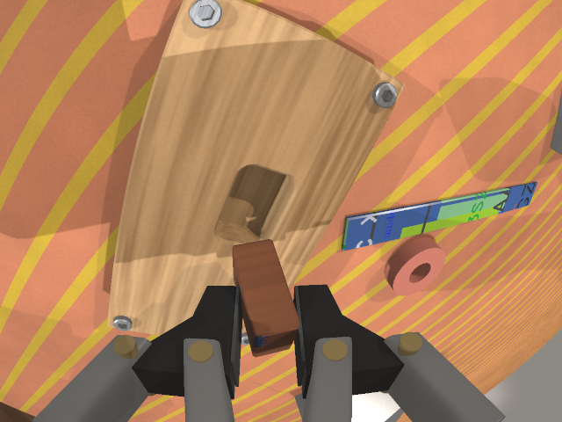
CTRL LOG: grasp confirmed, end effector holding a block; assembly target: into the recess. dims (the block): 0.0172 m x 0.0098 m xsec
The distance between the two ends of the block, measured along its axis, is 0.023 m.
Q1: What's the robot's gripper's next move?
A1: Tilt the block's rear end 17° nearer to the camera, pivoting on its leading end. Roll it 24° clockwise, as seen from its rear end. Move the block 0.005 m to the right and 0.007 m nearer to the camera. Then slide it straight in.

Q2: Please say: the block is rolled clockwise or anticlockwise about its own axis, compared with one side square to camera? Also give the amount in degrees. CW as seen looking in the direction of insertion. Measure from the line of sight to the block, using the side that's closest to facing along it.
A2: 9° clockwise

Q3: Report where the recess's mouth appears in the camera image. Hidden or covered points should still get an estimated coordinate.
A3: (255, 210)

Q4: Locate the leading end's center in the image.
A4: (251, 260)

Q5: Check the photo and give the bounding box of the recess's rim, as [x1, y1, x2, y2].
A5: [212, 163, 300, 249]

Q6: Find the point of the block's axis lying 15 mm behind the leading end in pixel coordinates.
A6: (266, 313)

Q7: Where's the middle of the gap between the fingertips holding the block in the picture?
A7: (267, 302)

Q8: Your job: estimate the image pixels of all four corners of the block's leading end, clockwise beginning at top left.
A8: (233, 245), (269, 239), (265, 272), (235, 278)

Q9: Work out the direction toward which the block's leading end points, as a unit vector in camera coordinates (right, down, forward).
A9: [-0.26, -0.75, 0.61]

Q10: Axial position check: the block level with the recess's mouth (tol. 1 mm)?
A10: No

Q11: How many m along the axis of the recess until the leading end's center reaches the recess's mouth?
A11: 0.010 m

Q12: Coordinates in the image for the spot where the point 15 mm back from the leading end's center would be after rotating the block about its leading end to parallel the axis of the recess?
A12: (263, 304)

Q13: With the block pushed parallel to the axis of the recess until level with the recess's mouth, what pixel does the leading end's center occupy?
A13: (244, 235)

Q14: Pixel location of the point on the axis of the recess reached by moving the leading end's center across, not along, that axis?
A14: (263, 233)

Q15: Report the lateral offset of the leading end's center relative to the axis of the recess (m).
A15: 0.009
